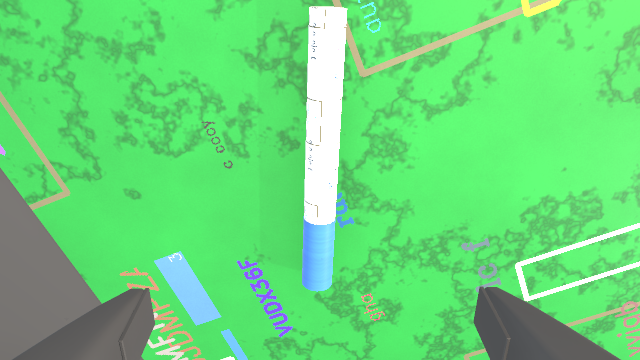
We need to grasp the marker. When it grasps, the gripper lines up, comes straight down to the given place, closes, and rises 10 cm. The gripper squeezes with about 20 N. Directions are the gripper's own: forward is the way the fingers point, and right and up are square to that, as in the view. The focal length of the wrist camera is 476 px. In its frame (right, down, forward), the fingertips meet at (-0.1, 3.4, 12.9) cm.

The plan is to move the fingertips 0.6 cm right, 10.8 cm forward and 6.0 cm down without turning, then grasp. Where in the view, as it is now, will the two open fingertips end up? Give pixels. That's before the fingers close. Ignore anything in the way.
(241, 262) and (407, 261)

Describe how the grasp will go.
It's held firmly, and lifts cleanly.

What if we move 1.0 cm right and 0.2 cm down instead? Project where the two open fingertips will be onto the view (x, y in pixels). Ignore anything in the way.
(191, 311) and (512, 309)
